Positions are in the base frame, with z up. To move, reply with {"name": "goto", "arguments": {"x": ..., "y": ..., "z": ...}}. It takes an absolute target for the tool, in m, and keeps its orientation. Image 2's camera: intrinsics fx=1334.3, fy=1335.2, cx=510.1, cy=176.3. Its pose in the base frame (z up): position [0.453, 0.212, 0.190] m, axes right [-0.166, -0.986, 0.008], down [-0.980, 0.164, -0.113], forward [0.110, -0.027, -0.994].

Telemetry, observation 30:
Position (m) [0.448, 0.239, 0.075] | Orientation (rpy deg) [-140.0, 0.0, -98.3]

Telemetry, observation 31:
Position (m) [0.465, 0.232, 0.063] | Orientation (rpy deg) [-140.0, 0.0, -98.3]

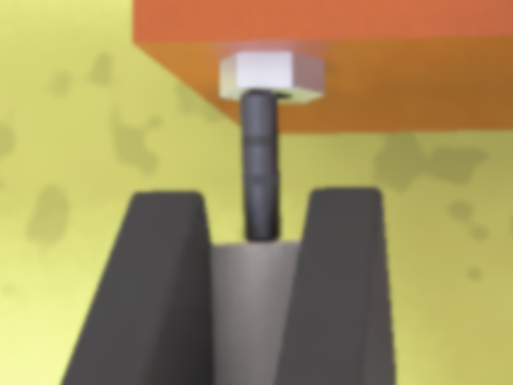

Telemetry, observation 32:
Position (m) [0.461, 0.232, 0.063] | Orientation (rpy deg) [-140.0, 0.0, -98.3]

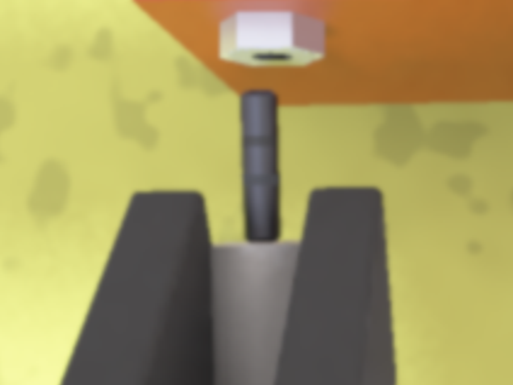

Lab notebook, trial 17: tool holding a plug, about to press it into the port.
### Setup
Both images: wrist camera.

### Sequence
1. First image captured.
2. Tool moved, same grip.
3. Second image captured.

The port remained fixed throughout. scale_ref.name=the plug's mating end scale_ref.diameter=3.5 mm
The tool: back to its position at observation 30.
{"name": "goto", "arguments": {"x": 0.448, "y": 0.239, "z": 0.075}}
